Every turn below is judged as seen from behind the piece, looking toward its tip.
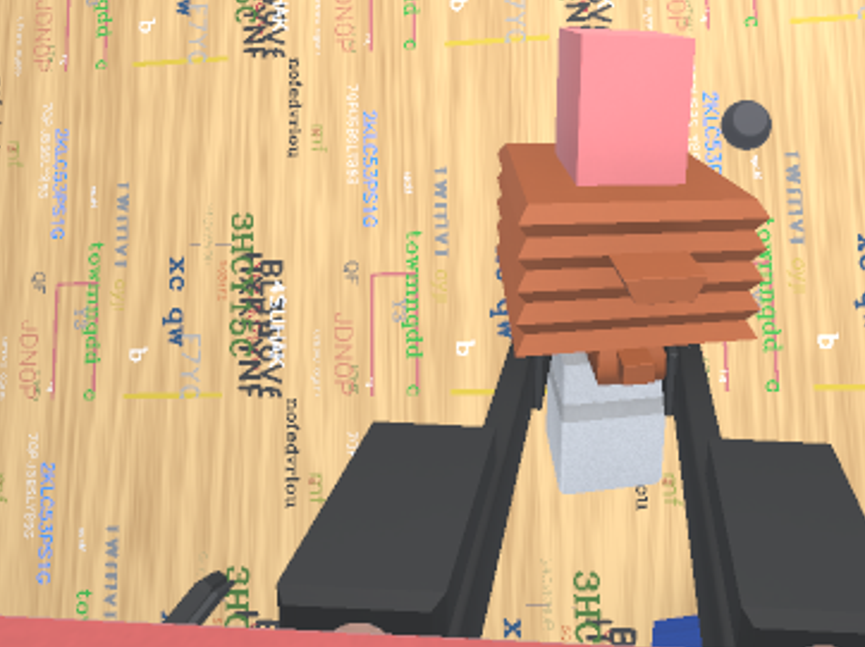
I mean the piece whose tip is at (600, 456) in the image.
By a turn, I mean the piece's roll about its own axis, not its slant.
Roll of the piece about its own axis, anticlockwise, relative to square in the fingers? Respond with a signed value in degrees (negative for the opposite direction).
+14
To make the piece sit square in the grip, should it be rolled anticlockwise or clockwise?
Clockwise
